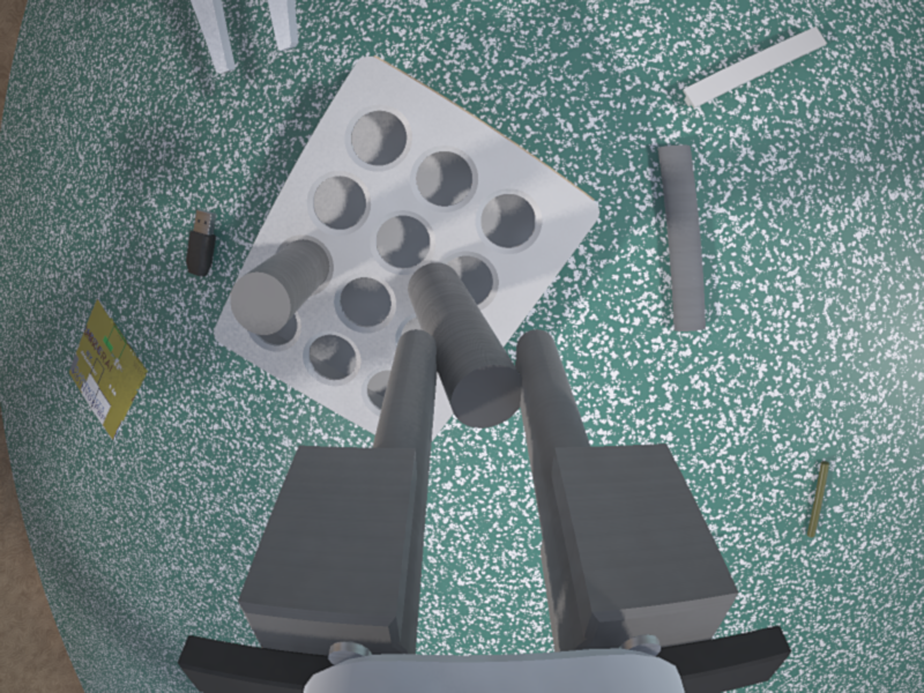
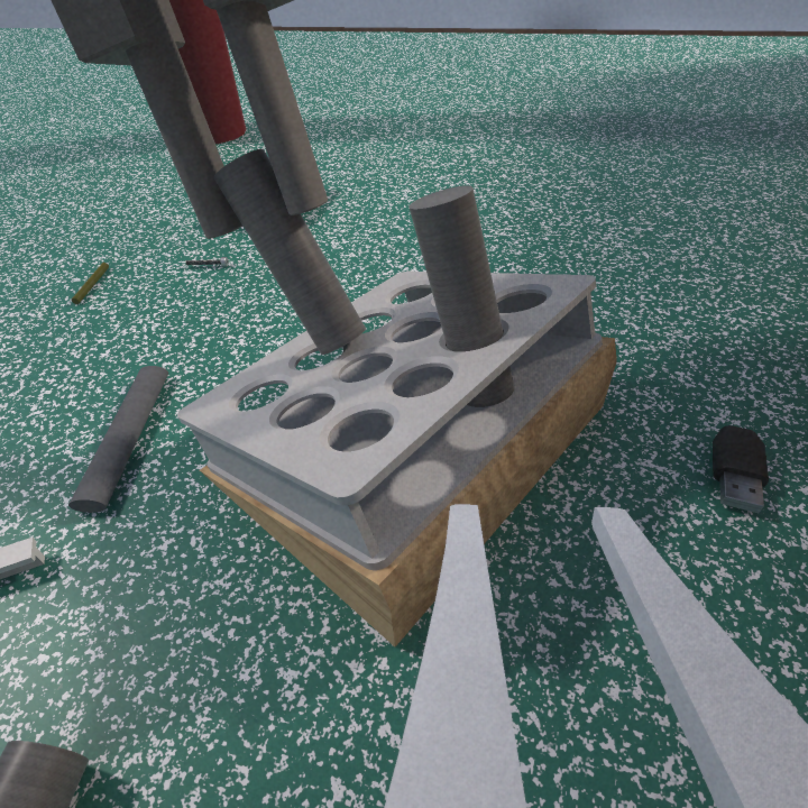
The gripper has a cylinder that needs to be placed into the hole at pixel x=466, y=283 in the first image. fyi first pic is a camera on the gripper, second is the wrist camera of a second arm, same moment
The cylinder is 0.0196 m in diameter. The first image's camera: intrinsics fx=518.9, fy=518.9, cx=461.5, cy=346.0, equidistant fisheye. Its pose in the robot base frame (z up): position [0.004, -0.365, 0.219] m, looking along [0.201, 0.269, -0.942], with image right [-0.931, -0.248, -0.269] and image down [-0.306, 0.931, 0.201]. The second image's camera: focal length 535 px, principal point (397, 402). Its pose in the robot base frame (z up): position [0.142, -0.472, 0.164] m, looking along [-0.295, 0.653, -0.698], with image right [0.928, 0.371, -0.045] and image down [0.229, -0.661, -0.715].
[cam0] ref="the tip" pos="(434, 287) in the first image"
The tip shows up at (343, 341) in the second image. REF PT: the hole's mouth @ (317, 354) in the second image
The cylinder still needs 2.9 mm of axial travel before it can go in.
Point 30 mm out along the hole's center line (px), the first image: (466, 308)
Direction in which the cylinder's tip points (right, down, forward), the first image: [-0.24, -0.49, 0.84]
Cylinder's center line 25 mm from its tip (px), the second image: (308, 282)
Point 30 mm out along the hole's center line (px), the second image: (287, 281)
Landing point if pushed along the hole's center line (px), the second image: (345, 347)
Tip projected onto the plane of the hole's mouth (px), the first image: (434, 285)
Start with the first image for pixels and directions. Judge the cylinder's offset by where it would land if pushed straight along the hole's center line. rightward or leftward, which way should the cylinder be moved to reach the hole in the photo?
rightward
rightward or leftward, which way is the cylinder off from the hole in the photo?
leftward
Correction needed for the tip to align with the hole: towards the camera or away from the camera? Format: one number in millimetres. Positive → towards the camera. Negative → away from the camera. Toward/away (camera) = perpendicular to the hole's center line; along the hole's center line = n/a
+1.8
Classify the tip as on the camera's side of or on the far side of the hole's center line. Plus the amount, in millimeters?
1.8 mm to the far side
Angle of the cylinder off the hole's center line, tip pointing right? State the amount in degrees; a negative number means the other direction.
-15
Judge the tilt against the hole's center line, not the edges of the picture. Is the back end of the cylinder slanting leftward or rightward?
It slants rightward.
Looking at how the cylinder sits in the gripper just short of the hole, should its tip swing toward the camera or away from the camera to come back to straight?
Its tip should swing 7° away from the camera.
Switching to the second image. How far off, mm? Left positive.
-10.9 mm
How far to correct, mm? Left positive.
10.9 mm
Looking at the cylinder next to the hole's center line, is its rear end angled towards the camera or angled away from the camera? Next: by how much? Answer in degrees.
13 deg away
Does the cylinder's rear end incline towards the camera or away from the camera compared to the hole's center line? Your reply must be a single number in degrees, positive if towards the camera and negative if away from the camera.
-13
